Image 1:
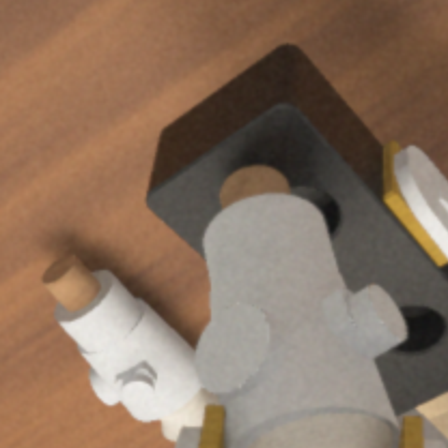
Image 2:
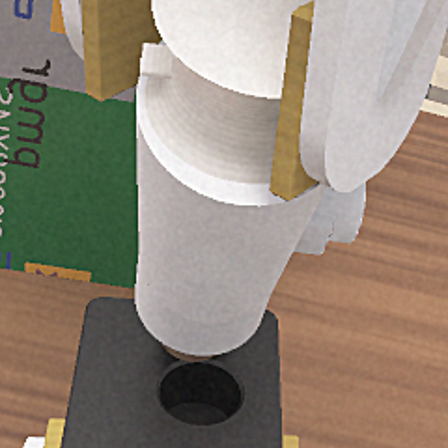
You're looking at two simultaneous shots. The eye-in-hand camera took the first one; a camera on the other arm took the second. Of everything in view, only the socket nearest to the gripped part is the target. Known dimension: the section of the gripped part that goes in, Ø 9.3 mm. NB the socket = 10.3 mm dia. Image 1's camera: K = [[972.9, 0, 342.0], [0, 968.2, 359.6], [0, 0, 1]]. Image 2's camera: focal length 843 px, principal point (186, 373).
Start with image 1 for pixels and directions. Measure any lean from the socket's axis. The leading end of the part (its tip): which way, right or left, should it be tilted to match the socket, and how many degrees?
Right, 13°
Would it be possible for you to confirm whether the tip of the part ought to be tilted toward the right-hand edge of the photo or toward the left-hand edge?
It ought to be tilted toward the right-hand edge.
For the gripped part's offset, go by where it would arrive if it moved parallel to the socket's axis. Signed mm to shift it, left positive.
-6.9 mm
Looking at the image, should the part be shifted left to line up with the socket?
No
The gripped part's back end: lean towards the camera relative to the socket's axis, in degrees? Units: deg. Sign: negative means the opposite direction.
-9
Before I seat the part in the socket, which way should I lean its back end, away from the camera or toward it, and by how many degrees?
Toward the camera, by 9 degrees.
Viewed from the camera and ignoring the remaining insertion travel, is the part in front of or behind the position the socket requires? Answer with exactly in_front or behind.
in_front
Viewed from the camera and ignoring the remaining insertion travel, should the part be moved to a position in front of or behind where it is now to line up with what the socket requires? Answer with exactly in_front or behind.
behind
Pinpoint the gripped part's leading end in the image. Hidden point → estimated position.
(253, 190)
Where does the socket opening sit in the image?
(303, 219)
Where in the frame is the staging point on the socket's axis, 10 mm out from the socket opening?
(301, 265)
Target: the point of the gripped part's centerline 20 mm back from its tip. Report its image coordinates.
(281, 306)
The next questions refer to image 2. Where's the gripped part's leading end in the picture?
(192, 331)
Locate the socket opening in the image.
(200, 390)
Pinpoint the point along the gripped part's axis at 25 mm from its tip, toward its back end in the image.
(218, 216)
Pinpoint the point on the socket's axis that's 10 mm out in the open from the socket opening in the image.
(206, 334)
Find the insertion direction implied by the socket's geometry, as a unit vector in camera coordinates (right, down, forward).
[-0.06, 0.66, 0.75]
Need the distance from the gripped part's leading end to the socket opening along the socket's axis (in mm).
1.5
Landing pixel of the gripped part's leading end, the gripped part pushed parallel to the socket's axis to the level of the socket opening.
(191, 339)
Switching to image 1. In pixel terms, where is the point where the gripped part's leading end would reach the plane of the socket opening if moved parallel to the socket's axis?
(254, 183)
